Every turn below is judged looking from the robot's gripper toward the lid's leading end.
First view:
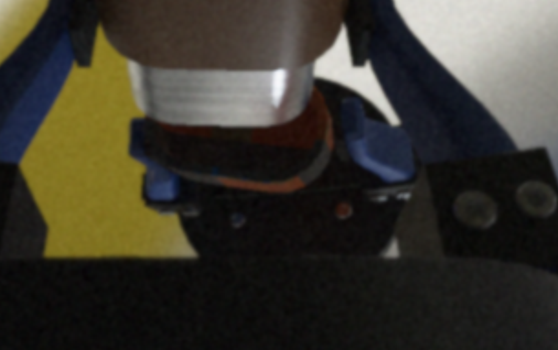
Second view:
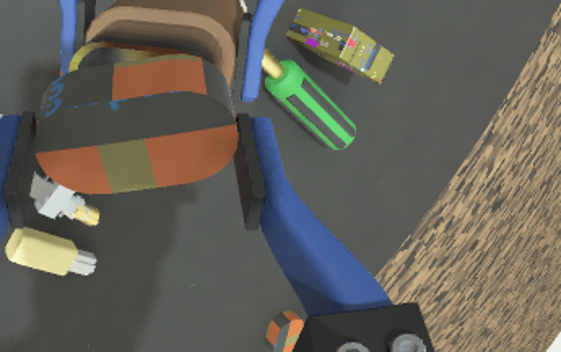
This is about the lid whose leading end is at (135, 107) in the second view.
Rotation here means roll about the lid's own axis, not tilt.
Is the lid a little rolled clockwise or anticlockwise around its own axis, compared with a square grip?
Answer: anticlockwise
